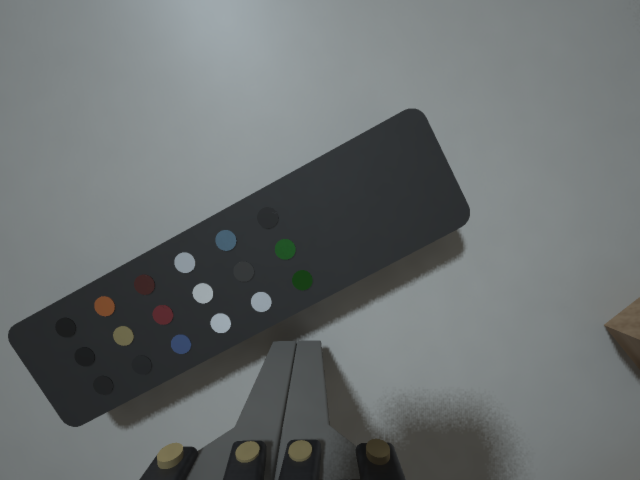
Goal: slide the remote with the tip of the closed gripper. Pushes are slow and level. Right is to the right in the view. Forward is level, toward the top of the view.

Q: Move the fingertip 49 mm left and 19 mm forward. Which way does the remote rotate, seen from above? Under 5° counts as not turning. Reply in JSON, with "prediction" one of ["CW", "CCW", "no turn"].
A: {"prediction": "CW"}

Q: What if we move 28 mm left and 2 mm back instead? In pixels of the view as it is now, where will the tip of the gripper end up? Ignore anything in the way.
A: [224, 373]

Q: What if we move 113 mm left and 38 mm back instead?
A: [14, 459]
